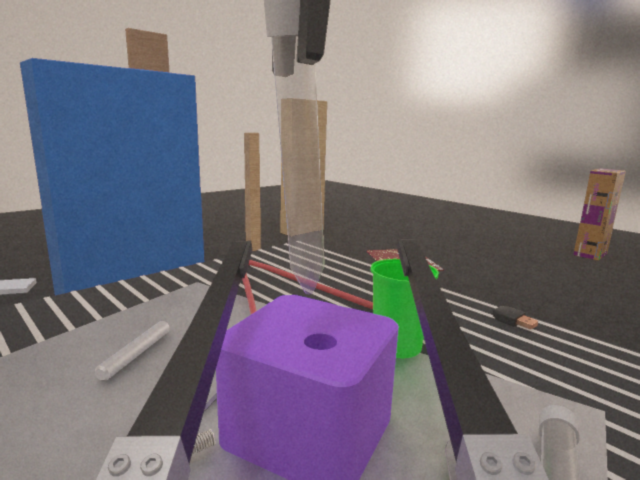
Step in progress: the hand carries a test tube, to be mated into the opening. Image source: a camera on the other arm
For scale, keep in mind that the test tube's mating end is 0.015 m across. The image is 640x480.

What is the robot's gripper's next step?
Swing the test tube's tail end 4 degrees right and 8 degrees farther from the camera, pivoting on its bottom. Shift the test tube 5.8 mm right and 1.0 mm farther from the camera. Then push it straight in.

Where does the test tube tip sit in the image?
(309, 292)

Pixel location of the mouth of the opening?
(320, 340)

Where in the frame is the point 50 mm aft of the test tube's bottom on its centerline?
(302, 185)

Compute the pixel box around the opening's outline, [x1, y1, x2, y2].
[304, 332, 336, 349]

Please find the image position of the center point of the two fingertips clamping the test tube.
(294, 69)

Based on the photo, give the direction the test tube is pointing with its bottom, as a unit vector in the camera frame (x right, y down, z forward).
[0.04, 0.91, 0.41]

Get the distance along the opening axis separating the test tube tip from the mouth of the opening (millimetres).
24.8 mm

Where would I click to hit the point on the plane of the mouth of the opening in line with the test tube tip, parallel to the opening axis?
(308, 341)
